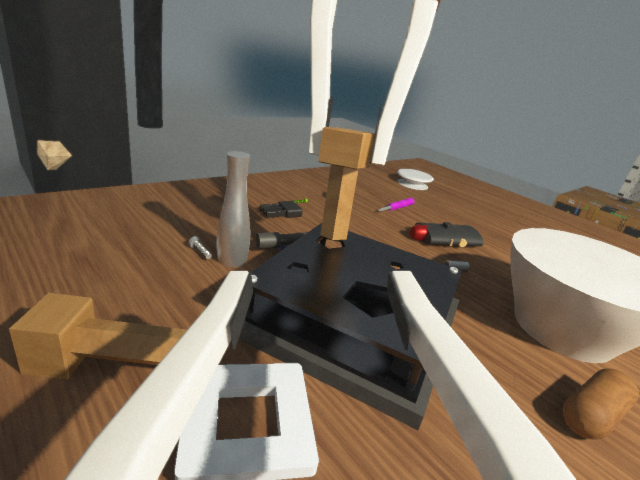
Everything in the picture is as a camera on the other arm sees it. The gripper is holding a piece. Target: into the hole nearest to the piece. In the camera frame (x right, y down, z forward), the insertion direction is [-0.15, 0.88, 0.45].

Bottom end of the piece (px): (333, 235)
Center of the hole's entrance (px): (331, 241)
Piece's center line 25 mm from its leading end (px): (338, 203)
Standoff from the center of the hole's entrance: 3.7 mm
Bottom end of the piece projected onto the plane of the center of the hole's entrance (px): (333, 240)
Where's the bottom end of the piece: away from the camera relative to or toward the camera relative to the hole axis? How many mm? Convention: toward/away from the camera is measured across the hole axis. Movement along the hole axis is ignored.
2.5 mm away
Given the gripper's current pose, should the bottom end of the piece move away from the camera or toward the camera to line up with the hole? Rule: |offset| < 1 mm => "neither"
Toward
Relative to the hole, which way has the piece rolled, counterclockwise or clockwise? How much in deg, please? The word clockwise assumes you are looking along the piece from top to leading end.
0 deg
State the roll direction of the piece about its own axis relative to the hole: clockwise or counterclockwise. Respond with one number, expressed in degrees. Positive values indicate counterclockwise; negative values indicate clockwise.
0
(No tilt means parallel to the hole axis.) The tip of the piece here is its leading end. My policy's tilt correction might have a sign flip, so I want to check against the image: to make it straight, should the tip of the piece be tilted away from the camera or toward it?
The tip should be tilted away from the camera.
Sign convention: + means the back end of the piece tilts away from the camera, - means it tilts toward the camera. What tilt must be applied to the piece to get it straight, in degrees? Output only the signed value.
-8
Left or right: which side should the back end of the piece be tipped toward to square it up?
Right
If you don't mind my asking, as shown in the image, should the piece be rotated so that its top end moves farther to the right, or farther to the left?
Its top end should move 2° farther to the right.
